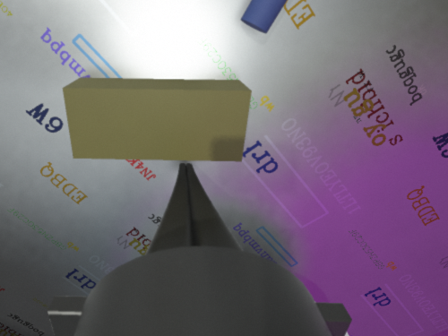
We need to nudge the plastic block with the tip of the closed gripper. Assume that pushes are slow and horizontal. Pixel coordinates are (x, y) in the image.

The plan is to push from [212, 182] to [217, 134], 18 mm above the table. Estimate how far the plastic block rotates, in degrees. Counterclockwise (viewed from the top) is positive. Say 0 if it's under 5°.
20
